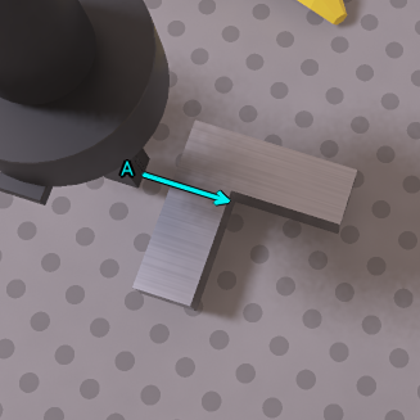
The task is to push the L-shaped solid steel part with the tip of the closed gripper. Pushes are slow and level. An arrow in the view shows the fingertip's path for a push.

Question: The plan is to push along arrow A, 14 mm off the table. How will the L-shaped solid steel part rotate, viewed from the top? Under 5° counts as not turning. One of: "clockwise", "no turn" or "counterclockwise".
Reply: no turn
